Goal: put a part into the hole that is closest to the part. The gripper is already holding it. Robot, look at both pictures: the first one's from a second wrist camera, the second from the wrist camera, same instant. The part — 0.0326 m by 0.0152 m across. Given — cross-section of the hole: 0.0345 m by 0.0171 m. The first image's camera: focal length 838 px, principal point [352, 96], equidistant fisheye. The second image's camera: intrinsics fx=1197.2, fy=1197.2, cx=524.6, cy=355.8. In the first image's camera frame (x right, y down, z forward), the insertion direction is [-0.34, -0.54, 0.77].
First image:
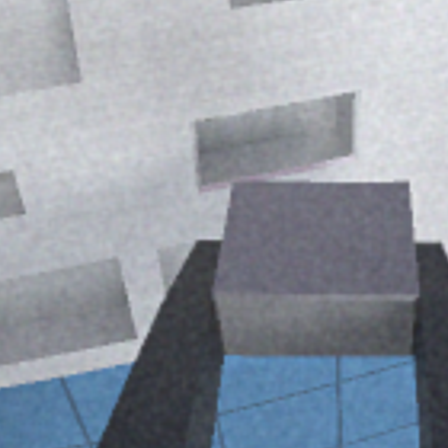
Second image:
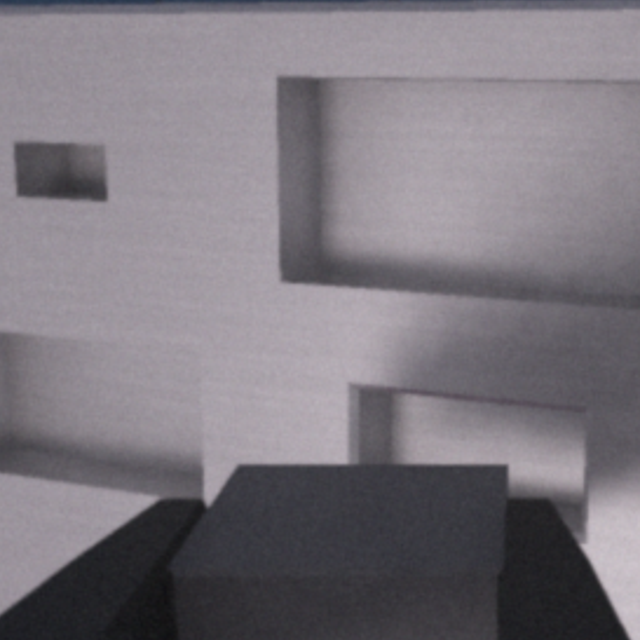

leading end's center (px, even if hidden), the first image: [321, 211]
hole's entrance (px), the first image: [278, 142]
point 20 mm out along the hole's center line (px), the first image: [307, 202]
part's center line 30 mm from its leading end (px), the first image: [316, 327]
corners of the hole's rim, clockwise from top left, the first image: [195, 125], [356, 95], [354, 158], [202, 189]
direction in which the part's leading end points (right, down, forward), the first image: [0.00, -0.52, 0.85]
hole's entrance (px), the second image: [464, 461]
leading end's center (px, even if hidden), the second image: [375, 520]
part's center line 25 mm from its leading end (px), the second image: [346, 615]
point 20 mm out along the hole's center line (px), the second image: [403, 502]
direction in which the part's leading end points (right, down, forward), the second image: [0.00, -0.25, 0.97]
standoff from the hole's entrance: 24.4 mm
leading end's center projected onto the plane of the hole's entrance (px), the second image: [454, 468]
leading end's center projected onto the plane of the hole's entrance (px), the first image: [285, 136]
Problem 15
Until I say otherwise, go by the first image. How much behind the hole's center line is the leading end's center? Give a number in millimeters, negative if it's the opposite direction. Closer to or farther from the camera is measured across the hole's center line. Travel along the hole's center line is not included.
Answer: -0.6
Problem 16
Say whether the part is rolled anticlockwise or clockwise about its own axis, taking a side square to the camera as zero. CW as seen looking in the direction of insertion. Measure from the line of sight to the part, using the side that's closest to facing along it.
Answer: anticlockwise
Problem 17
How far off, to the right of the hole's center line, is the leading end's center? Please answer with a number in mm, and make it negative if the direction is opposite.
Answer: 1.9
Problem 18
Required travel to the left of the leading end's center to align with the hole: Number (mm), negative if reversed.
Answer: 1.9
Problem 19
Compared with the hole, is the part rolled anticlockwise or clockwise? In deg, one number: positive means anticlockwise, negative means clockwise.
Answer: 1
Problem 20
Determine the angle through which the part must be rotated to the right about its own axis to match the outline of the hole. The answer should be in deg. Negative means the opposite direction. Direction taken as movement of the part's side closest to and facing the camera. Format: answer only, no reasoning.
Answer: 1
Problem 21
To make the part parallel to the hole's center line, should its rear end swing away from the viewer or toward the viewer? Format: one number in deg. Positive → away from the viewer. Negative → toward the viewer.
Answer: 10
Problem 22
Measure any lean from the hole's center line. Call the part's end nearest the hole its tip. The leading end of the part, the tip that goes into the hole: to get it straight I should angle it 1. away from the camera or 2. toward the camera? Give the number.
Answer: 2
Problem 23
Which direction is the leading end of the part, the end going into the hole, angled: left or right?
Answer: right
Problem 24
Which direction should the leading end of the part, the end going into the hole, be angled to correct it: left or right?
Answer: left
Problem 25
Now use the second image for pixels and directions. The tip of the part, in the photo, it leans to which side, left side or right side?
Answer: left
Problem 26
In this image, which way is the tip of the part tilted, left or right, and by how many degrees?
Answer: Left, 20 degrees
